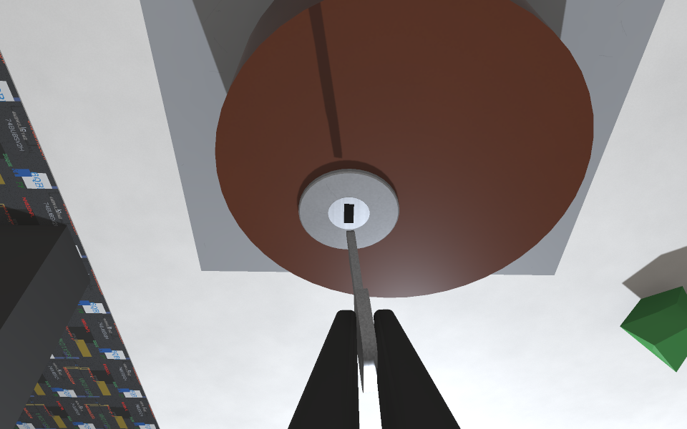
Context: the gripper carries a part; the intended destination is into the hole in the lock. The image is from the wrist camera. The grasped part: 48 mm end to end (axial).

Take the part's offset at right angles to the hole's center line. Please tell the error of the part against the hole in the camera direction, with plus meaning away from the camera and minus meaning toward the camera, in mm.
+0.7 mm
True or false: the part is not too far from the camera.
False
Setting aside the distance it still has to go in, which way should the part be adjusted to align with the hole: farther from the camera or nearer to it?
Nearer
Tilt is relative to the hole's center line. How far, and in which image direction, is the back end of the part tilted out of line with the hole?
5° to the right
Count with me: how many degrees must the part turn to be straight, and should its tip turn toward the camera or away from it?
5 degrees, away from the camera.
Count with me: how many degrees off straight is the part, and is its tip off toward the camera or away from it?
5 degrees, toward the camera.
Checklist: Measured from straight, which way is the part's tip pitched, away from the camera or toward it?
The tip is pitched 5° toward the camera.
